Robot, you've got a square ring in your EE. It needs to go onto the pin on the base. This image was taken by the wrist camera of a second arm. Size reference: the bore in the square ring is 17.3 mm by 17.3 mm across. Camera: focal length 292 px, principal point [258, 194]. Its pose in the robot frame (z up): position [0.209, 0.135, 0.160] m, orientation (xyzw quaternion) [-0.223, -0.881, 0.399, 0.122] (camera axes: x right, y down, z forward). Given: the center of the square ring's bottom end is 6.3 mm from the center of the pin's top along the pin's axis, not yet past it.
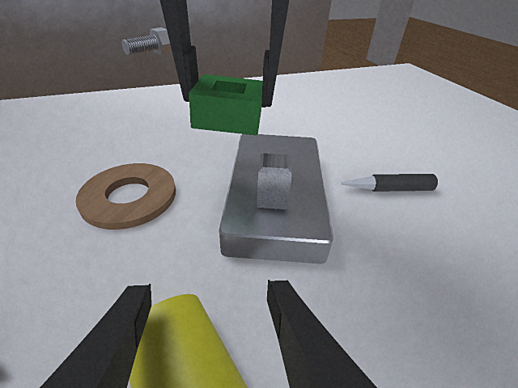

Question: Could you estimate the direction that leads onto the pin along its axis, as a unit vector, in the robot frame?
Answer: [0.00, 0.00, -1.00]

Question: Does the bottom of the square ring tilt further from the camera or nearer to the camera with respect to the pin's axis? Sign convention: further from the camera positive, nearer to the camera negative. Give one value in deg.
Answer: -3

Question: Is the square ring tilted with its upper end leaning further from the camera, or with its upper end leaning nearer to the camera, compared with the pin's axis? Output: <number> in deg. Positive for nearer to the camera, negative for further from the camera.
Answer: -3

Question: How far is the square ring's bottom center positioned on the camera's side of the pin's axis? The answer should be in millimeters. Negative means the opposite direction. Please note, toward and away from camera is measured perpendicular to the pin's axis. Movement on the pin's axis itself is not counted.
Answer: -32.3

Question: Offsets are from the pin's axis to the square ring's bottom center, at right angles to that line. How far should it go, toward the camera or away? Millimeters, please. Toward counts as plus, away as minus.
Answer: +32.3 mm

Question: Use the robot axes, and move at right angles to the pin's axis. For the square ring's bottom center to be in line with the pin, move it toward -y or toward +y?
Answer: +y

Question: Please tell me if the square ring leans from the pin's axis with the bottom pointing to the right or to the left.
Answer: left

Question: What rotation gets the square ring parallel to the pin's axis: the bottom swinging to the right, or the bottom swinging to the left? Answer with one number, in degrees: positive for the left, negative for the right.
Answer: -3

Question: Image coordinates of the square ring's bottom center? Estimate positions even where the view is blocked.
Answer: [228, 118]

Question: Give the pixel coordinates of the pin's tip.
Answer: [275, 160]

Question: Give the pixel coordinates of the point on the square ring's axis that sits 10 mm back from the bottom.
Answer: [229, 101]

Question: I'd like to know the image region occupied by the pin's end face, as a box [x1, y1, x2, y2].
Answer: [262, 153, 288, 168]

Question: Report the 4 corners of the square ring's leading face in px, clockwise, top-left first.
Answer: [204, 104], [261, 110], [257, 135], [189, 128]

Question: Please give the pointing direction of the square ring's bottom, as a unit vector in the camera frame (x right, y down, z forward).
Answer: [-0.09, 0.79, 0.60]

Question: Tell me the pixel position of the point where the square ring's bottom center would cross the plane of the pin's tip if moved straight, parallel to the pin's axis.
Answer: [229, 128]

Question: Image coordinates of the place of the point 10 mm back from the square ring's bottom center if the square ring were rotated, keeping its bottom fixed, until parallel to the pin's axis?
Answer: [228, 102]
